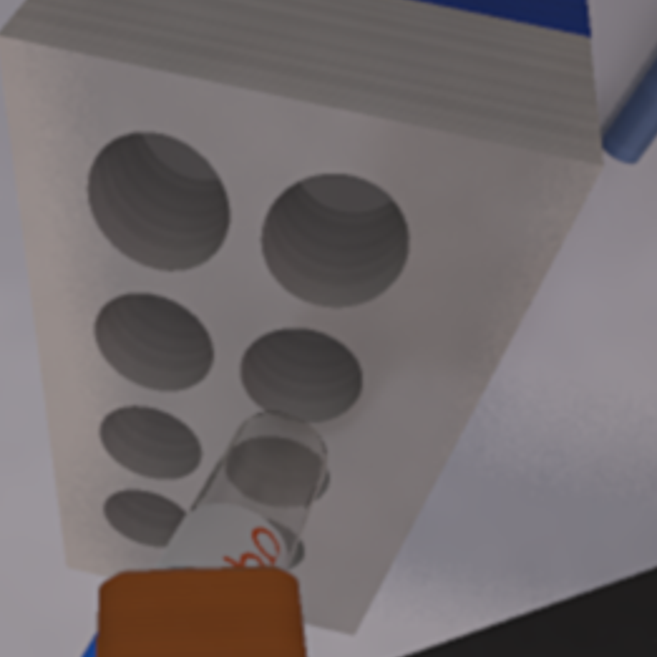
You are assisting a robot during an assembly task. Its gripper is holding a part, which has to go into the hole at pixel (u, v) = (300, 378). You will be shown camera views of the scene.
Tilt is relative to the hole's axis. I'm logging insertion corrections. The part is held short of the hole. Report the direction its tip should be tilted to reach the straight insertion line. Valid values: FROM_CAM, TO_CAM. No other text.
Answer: TO_CAM
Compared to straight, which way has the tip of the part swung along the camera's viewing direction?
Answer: Away from the camera
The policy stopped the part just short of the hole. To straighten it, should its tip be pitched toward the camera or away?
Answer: Its tip should be pitched toward the camera.
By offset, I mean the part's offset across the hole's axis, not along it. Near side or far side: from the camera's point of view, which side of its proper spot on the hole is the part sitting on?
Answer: Far side
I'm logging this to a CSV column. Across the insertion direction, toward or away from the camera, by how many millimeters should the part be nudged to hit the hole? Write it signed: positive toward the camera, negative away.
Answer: 7.3
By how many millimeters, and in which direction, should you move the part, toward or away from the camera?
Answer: 7.3 mm toward the camera
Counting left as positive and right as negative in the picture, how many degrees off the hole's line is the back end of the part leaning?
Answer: 7.5°
